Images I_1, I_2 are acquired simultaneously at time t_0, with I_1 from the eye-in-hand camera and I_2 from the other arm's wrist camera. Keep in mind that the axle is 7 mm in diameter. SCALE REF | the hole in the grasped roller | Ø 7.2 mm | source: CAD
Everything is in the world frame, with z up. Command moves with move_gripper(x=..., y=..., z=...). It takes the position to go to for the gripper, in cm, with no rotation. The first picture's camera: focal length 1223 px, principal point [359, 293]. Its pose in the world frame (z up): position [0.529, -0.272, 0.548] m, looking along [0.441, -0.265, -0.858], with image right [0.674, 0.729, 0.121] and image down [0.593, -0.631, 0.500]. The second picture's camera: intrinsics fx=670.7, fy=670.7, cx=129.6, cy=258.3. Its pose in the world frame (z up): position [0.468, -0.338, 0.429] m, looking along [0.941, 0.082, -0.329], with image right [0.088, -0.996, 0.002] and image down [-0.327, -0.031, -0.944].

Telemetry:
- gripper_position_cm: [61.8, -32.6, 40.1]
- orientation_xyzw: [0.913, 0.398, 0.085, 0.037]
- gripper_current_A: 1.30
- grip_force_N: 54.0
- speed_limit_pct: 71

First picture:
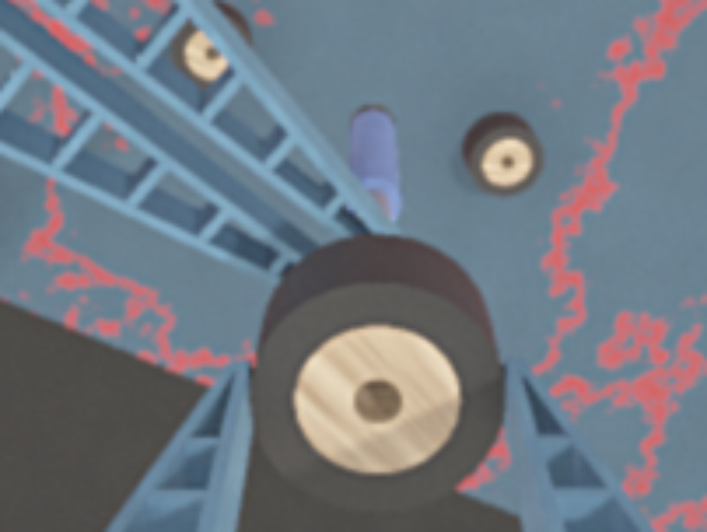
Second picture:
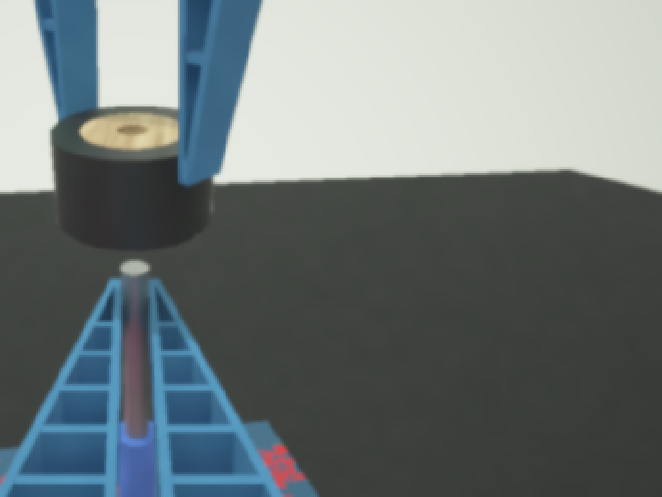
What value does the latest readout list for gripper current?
1.30 A

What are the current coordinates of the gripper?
[61.8, -32.6, 40.1]
